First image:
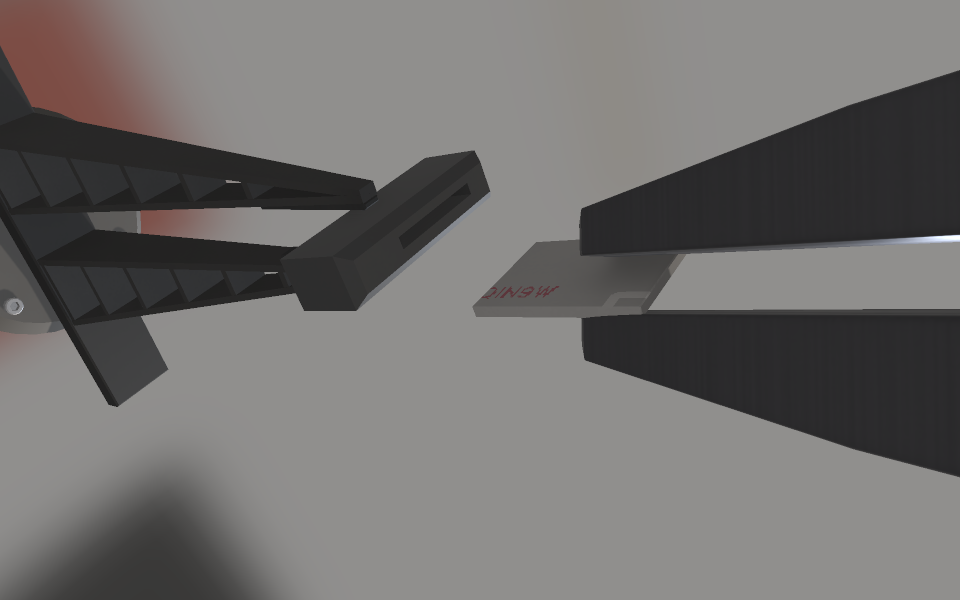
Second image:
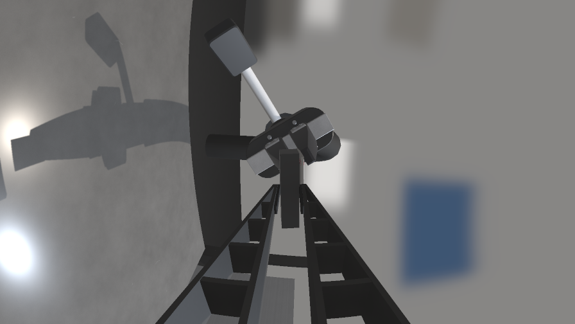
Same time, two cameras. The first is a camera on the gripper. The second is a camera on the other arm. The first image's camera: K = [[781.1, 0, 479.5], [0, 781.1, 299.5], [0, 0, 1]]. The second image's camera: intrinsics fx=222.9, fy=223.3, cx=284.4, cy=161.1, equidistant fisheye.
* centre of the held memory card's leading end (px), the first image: (506, 277)
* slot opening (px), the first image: (436, 214)
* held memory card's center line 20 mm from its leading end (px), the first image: (602, 274)
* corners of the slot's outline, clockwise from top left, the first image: (398, 237), (467, 182), (471, 194), (403, 249)
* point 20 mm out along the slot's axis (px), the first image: (522, 206)
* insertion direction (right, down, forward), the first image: [-0.80, 0.01, 0.60]
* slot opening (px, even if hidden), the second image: (287, 188)
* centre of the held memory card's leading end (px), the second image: (302, 173)
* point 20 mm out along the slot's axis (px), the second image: (285, 178)
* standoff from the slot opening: 15 mm
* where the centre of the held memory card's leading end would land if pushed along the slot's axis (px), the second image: (305, 180)
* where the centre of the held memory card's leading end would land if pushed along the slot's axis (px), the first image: (442, 279)

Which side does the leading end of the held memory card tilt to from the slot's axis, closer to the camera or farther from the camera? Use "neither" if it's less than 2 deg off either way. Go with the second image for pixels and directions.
neither

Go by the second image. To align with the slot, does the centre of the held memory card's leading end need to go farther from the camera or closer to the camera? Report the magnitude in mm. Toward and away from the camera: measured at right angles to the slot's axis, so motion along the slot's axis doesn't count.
2 mm farther

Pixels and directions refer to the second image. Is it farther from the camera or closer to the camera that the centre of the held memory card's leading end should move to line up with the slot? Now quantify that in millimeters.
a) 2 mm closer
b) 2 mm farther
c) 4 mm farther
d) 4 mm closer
b

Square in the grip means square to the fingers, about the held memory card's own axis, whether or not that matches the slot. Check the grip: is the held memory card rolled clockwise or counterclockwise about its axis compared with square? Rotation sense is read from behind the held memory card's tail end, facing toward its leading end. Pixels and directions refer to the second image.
counterclockwise

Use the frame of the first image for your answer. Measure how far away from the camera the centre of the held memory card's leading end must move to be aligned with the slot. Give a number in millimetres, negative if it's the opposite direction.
0

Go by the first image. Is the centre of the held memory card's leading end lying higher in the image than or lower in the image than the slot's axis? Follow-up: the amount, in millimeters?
13 mm lower
